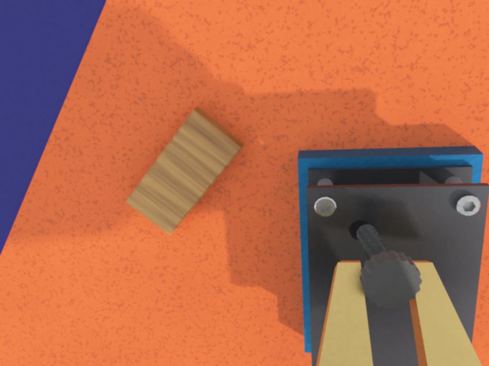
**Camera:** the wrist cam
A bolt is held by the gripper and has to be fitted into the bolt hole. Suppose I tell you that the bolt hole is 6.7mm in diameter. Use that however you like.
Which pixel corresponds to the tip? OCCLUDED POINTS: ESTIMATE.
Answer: (366, 232)

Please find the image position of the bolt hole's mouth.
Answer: (360, 230)

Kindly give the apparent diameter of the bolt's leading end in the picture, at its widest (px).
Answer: 20 px

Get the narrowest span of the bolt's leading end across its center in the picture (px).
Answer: 17 px

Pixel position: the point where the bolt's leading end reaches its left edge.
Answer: (356, 234)

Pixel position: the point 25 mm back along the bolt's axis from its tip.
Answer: (389, 279)

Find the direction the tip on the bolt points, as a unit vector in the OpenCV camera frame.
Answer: [0.00, -0.37, 0.93]

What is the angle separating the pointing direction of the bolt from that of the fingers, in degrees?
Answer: 41 degrees

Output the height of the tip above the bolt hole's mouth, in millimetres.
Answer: 1.5 mm

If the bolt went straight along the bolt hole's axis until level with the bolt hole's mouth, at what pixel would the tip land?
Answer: (365, 230)

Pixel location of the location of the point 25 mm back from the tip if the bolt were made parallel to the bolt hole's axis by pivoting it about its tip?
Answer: (374, 277)

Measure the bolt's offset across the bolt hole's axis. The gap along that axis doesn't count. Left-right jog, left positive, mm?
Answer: 1.6 mm

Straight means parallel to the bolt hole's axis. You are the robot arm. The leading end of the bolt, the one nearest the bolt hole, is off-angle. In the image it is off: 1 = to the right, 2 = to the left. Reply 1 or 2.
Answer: 2

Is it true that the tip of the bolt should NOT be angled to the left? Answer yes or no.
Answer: yes

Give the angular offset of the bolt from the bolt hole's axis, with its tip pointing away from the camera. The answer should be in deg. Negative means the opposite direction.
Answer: -3

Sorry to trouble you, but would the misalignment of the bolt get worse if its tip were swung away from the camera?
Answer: No
